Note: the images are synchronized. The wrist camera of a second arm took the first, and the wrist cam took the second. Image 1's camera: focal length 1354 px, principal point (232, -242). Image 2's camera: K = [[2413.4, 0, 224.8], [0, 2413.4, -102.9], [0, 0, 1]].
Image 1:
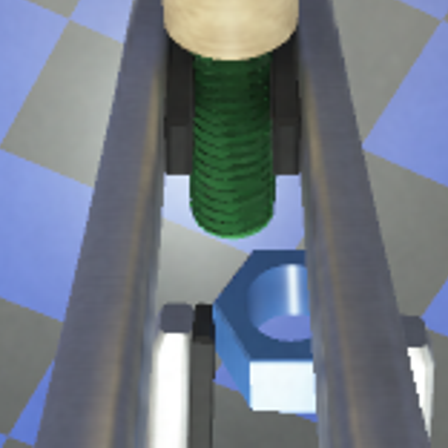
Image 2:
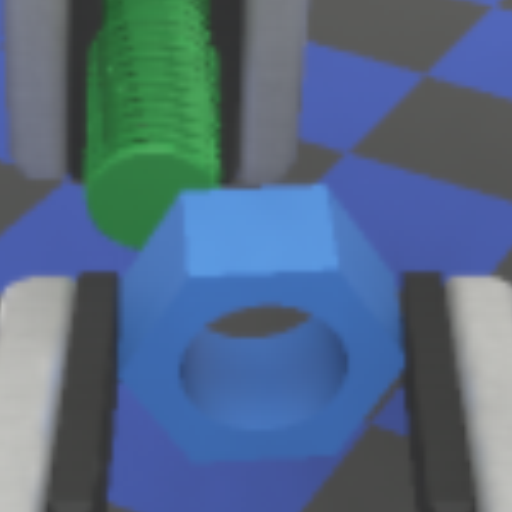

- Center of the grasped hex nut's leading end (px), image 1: (291, 301)
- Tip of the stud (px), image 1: (232, 208)
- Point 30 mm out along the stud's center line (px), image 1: (235, 420)
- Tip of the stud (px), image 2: (153, 202)
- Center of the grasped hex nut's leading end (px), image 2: (254, 278)
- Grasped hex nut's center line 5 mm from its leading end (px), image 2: (261, 344)
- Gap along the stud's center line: 9.3 mm
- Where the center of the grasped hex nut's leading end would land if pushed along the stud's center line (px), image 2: (248, 166)
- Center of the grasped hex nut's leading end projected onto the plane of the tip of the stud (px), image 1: (292, 230)
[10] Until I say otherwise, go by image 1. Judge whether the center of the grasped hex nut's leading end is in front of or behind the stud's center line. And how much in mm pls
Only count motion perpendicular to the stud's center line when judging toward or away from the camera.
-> 2.5 mm in front
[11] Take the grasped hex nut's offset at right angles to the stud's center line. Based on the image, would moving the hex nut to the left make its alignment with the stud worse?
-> No
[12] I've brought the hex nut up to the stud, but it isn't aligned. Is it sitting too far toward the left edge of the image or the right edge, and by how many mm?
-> The right edge, 5.4 mm
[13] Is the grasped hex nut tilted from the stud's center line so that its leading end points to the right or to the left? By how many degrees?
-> 2.3 degrees left
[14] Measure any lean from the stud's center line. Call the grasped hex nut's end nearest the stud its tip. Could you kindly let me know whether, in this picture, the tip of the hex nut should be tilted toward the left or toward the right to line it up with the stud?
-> The tip should be tilted toward the right.
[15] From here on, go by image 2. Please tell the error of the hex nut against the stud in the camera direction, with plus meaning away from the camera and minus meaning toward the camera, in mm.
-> -2.4 mm
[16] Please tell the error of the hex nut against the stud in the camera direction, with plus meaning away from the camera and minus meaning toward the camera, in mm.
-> -2.4 mm
